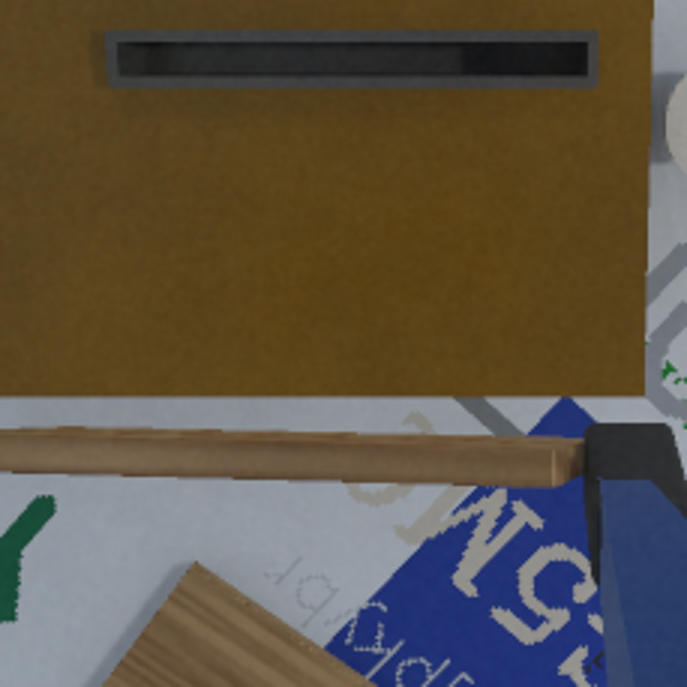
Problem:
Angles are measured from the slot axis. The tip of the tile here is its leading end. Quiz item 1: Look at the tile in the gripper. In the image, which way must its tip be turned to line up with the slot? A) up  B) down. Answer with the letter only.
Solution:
A
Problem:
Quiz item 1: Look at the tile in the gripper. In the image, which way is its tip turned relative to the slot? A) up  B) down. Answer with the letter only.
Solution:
B
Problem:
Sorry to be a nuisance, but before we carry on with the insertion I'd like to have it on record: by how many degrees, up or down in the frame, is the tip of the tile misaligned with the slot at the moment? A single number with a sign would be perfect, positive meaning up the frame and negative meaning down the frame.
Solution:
-13.5°
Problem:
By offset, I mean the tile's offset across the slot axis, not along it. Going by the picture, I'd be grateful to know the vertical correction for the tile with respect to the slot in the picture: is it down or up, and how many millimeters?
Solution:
Up, 40.8 mm
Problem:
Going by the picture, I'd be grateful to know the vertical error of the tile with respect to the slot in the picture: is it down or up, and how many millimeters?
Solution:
Down, 40.8 mm
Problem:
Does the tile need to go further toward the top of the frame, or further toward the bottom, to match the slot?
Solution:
Further toward the top
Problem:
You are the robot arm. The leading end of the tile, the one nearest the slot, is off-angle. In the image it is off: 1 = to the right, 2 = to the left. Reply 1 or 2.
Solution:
1
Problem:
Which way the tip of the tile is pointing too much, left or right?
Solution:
It points too much to the right.
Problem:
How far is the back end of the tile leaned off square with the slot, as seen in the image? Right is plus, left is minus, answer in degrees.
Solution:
-8.6°
